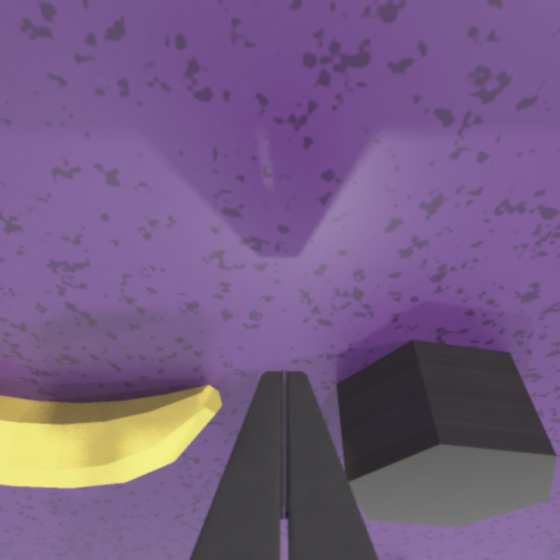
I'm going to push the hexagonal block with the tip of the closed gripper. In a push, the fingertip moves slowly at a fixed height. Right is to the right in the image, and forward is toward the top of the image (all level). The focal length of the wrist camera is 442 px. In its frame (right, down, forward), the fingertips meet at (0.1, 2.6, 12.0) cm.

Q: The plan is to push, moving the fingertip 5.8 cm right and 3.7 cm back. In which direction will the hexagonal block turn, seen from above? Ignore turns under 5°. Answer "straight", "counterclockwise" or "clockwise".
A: clockwise

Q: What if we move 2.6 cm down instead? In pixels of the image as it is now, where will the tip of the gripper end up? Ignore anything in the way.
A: (284, 304)

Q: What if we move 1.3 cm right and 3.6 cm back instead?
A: (322, 438)
